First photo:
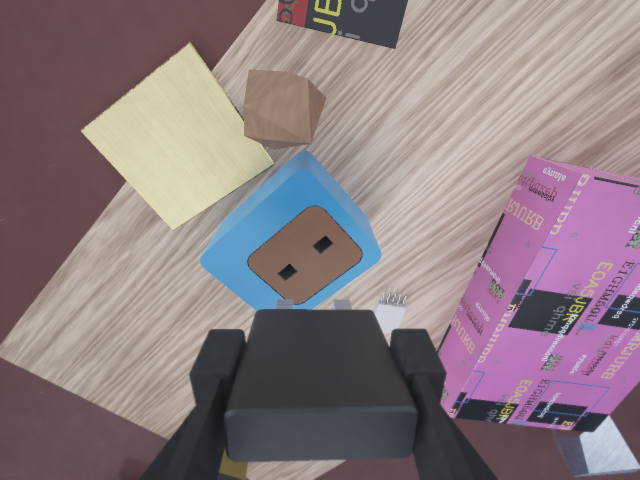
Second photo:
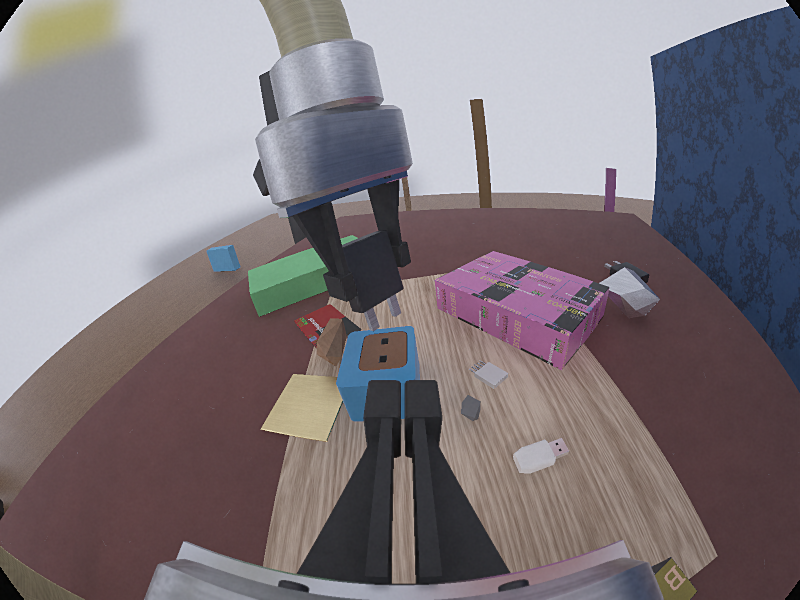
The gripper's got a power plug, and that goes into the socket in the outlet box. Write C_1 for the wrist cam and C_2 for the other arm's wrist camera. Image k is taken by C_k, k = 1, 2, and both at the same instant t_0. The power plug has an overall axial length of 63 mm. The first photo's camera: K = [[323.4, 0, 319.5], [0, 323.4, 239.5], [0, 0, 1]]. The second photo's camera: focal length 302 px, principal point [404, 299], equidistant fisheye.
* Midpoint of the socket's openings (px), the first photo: [304, 259]
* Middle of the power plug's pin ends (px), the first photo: [313, 303]
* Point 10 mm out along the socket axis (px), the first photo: [304, 270]
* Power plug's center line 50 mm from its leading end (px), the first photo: [319, 394]
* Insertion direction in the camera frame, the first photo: [-0.03, -0.45, 0.89]
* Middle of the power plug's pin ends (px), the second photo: [386, 321]
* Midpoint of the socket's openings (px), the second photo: [383, 349]
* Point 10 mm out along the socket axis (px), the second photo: [381, 339]
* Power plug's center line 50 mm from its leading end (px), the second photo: [365, 256]
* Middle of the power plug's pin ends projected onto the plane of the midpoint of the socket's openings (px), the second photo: [392, 349]
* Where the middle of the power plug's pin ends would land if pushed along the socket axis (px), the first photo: [312, 269]
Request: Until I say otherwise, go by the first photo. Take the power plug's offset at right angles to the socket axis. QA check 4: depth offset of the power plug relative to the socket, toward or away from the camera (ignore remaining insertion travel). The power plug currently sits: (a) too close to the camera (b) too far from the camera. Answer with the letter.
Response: b
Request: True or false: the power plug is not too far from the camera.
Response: False
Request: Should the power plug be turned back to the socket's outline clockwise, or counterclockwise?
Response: counterclockwise
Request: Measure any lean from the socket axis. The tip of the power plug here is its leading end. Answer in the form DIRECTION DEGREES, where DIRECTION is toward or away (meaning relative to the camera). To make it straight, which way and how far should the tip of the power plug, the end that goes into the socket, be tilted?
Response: toward 11
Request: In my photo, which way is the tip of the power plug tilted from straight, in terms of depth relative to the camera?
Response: Away from the camera
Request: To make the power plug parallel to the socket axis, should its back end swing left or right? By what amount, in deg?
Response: Left, 1 degree
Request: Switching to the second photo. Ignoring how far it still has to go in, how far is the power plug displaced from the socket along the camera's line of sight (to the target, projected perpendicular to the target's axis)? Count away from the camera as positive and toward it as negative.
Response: -2.0 mm
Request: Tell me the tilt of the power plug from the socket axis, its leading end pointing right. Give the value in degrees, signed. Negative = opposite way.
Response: 6
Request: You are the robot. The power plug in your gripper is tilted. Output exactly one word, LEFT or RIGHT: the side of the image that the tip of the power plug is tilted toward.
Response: RIGHT
